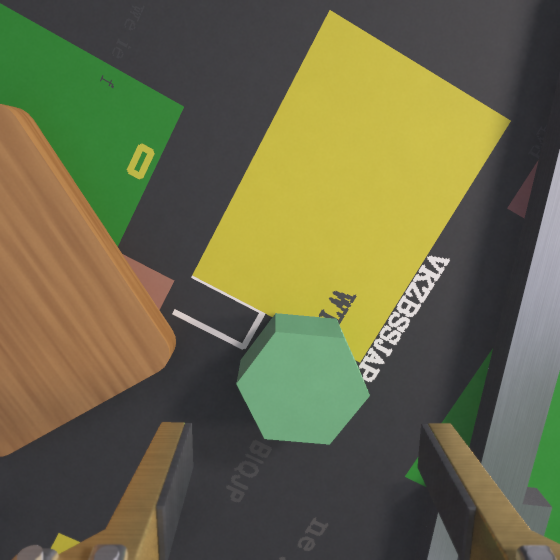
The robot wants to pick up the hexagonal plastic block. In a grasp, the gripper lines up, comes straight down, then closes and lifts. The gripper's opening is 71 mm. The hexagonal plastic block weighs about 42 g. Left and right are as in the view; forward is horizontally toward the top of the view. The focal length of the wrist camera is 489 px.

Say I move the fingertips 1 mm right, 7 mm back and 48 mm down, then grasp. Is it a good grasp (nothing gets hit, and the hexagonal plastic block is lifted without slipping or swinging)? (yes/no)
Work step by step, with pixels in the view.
Open fingertips: [216, 394] and [388, 394]
Their height above the table: 20 mm
Way in: clear.
The fingers overlap it by 4 mm from their tips.
Width at the pads: 53 mm
Once gripped, the pads press on it head-on.
Weight: about 42 g
Center of mass: [301, 376], 4 mm horizontally from the middle of where it's gripped
The pads can hold that.
Answer: yes

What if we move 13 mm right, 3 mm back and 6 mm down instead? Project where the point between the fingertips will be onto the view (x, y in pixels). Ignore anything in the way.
[343, 444]

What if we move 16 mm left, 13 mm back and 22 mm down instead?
[258, 443]
